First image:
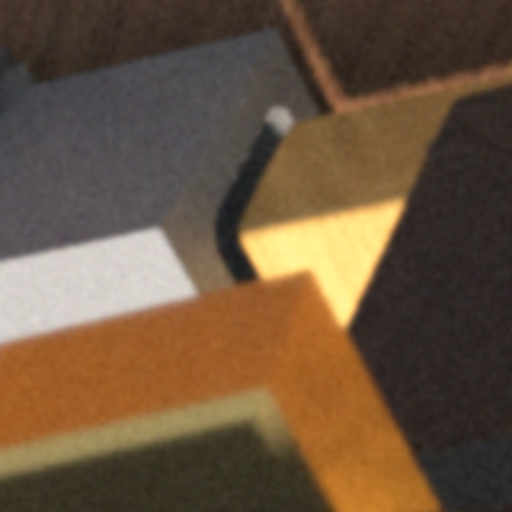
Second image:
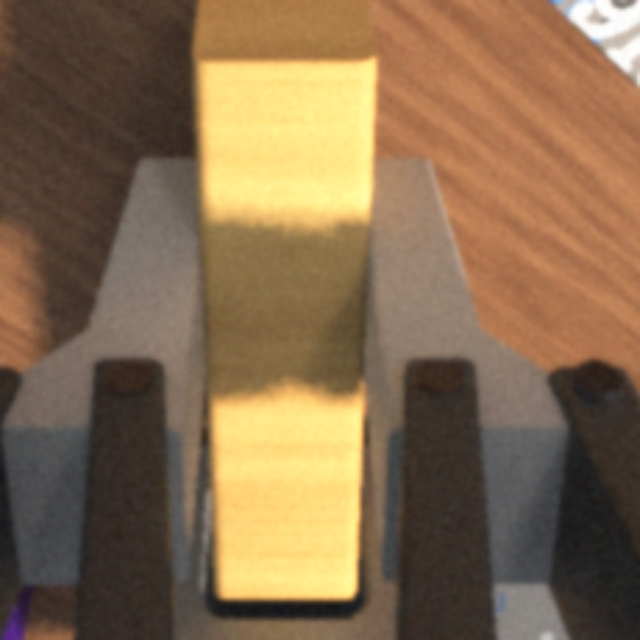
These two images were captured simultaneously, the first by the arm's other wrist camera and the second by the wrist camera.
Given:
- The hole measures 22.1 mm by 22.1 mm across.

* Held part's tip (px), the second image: (284, 537)
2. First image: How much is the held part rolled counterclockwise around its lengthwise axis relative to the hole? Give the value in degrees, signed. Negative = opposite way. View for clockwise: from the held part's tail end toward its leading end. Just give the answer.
0
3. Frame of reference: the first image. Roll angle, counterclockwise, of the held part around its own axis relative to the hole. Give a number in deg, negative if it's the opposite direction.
0
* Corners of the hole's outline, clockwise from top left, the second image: (212, 481), (357, 481), (366, 615), (203, 615)
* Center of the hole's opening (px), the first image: (287, 238)
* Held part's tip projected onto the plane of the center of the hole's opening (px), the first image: (287, 239)
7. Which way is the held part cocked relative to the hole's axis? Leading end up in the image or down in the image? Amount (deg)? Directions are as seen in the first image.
0°
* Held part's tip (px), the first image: (301, 236)
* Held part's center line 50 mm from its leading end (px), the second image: (284, 262)
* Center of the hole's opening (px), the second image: (285, 544)
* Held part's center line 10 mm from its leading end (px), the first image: (382, 219)
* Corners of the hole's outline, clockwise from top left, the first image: (280, 102), (351, 243), (296, 383), (211, 232)
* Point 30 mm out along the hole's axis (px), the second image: (284, 390)
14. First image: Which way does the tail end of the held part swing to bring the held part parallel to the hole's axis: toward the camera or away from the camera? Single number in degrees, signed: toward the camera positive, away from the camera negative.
0
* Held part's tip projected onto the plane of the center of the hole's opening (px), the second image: (284, 545)
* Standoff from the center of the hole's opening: 1.8 mm
